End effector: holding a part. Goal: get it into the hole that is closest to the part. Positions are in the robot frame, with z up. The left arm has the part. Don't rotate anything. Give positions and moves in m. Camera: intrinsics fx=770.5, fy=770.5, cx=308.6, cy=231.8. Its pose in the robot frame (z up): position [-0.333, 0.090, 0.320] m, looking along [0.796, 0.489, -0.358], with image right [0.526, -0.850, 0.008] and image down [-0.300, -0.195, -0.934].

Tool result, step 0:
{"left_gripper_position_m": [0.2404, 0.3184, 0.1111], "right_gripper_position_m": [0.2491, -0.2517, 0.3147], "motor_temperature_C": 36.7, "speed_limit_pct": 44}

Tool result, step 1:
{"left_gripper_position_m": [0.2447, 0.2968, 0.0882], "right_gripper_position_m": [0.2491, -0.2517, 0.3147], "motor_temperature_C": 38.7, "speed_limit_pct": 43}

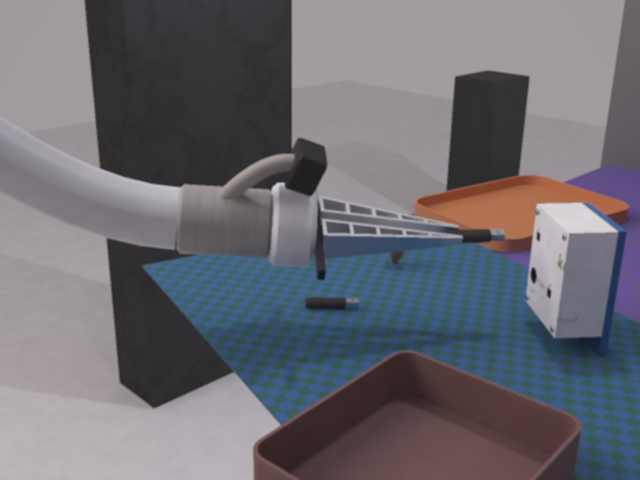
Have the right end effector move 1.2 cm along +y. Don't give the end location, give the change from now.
[0.0000, 0.0120, 0.0000]
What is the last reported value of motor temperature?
38.7 C
